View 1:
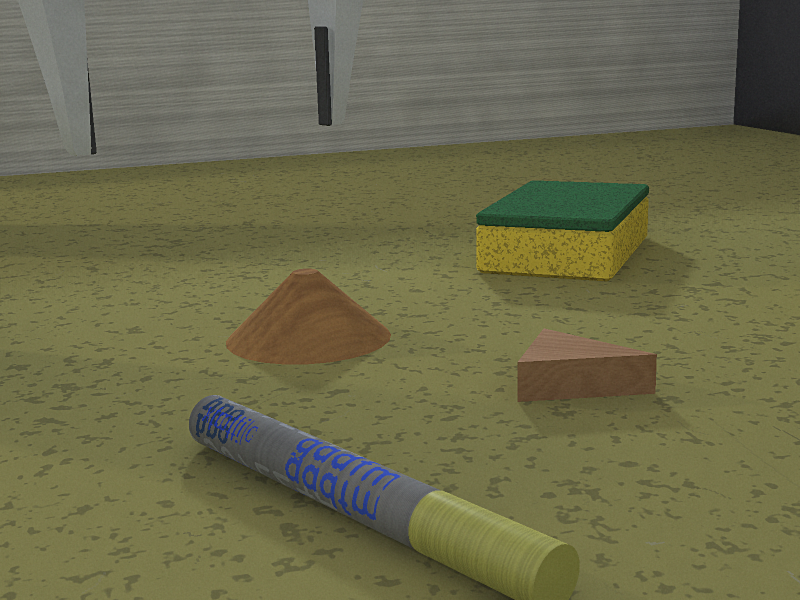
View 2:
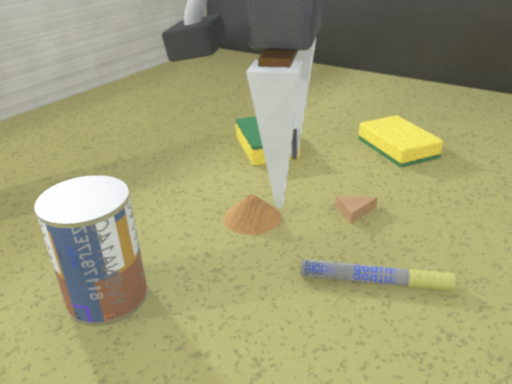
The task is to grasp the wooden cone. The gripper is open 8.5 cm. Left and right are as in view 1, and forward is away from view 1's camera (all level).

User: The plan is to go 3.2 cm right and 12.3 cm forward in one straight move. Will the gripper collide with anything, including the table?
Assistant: No
